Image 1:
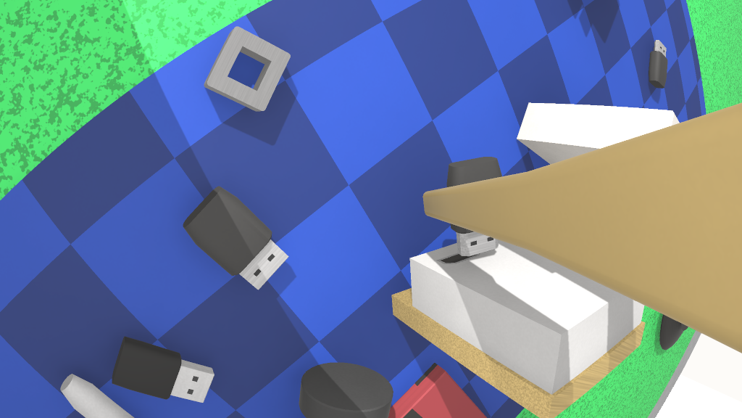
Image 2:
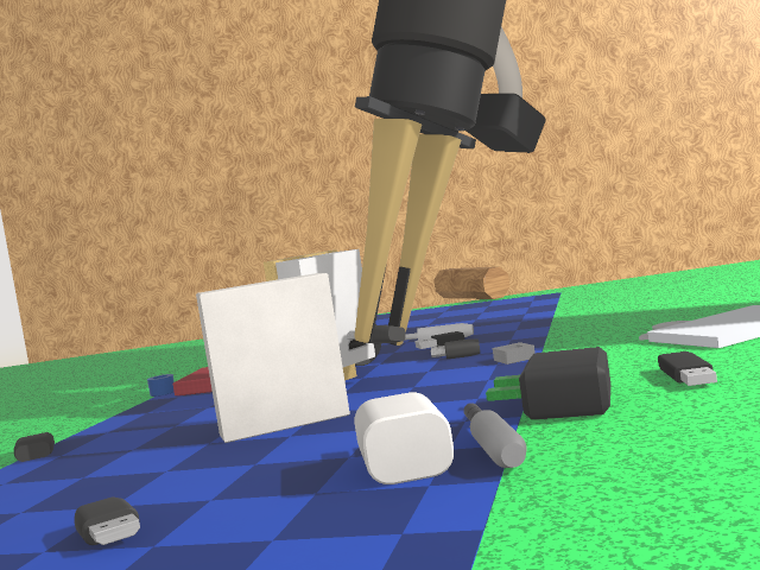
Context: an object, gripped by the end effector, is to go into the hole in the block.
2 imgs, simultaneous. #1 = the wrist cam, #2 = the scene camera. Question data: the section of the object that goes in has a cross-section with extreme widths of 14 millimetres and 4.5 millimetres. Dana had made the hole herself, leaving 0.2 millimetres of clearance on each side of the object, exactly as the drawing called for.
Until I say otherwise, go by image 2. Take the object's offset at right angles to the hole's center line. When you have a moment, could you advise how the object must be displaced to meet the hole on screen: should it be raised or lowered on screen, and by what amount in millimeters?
Lowered, 4.2 mm
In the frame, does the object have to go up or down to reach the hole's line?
It has to go down in the frame.
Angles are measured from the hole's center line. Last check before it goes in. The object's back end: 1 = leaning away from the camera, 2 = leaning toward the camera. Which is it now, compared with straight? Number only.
1
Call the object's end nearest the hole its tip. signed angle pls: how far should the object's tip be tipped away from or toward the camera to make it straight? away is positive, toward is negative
+4°
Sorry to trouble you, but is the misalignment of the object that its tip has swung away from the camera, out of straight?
No
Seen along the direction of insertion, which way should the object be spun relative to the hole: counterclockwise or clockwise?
It should be spun counterclockwise.
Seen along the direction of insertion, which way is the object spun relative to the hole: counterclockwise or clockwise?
It's spun clockwise.
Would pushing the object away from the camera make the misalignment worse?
No
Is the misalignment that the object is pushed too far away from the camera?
No
